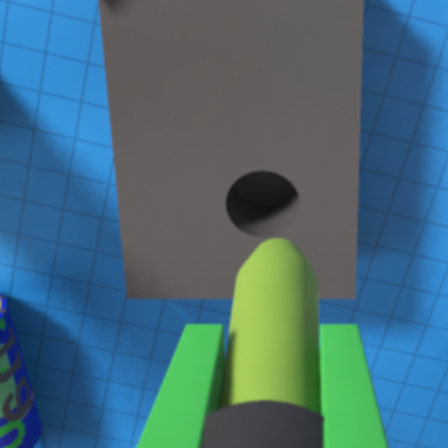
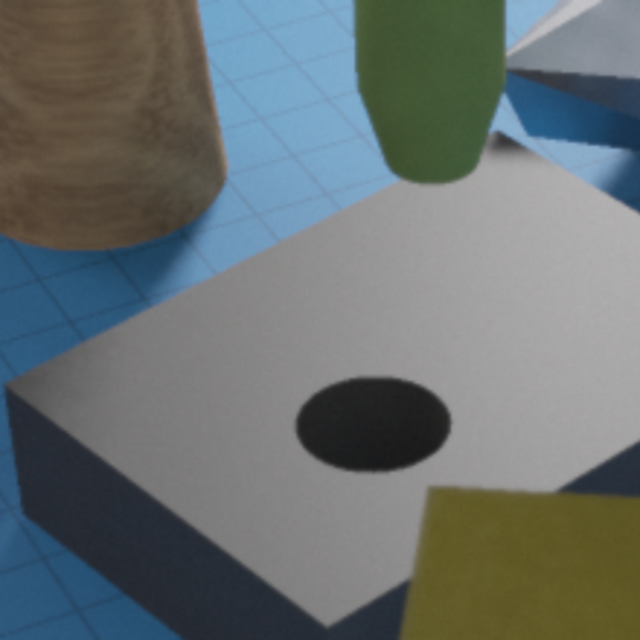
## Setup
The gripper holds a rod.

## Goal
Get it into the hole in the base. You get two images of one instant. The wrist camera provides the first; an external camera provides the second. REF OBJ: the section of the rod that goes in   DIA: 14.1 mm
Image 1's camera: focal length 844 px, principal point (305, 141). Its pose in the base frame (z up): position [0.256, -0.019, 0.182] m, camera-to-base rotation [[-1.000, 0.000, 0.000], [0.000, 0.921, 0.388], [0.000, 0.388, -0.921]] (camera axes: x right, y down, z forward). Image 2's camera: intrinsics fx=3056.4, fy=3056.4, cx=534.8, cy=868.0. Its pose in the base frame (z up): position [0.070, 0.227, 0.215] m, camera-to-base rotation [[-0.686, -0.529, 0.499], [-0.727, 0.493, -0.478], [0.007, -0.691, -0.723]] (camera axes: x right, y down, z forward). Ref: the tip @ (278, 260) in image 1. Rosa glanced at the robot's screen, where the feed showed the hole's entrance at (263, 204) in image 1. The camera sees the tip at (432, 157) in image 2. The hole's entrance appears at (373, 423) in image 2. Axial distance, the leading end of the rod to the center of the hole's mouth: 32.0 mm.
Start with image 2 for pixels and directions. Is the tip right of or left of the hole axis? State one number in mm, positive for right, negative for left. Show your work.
Tip at (432, 157), hole at (373, 423)
Gap along the axis ≈ 32.0 mm
Pushed straight in, it lands at (437, 422)
Its miss has a component of 64.4 px right
Scale that way ≈ 9.63 px/mm
Offset = 64.4 / 9.63 = 6.7 mm
Answer: 6.7

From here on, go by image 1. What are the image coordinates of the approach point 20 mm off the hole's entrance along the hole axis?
(258, 251)

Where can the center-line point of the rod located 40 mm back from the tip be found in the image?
(269, 412)

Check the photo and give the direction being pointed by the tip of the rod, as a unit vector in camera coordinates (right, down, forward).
[0.00, -0.39, 0.92]

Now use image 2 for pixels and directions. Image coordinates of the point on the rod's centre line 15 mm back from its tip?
(429, 19)

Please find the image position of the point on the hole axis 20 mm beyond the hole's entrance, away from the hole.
(367, 263)

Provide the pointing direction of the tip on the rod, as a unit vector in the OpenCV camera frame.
[-0.01, 0.69, 0.72]

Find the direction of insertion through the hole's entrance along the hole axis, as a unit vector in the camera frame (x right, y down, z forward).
[-0.01, 0.69, 0.72]

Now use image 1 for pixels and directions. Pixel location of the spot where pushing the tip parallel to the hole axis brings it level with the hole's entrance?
(282, 183)
